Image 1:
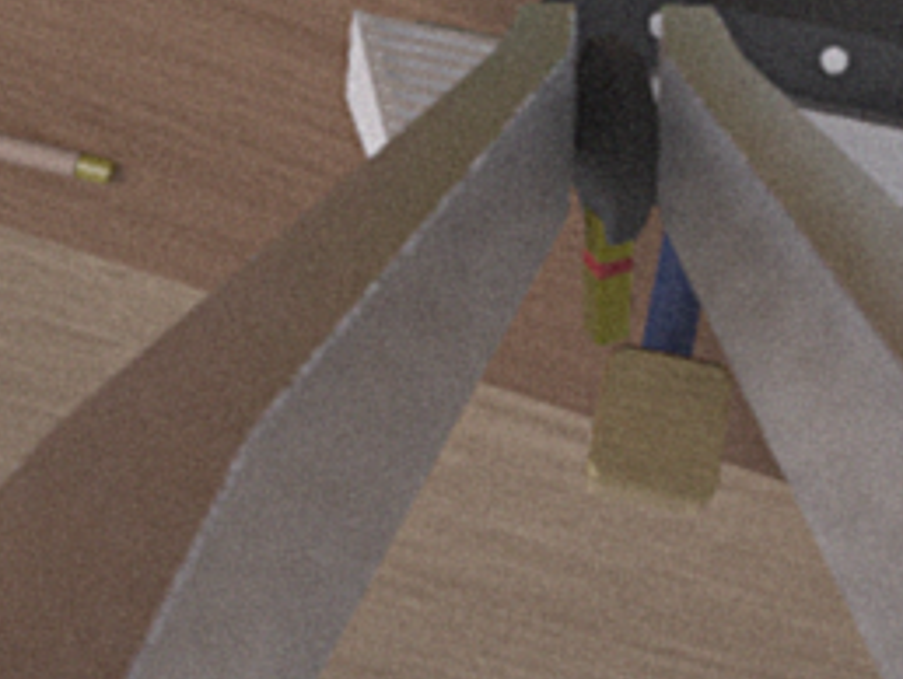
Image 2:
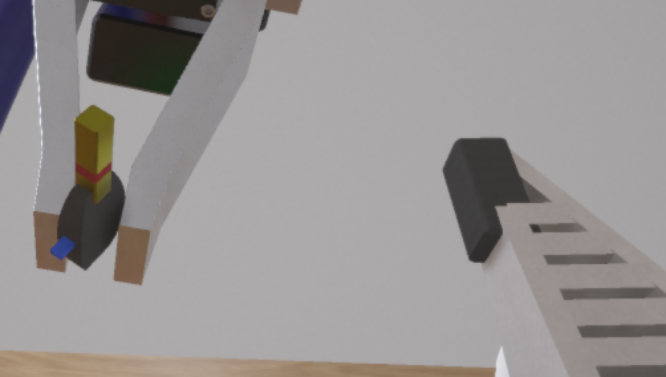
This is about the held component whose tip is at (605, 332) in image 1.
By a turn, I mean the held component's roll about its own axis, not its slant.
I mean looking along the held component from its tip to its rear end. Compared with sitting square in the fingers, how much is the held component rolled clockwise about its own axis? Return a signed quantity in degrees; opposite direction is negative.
28

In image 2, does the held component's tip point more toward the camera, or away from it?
toward
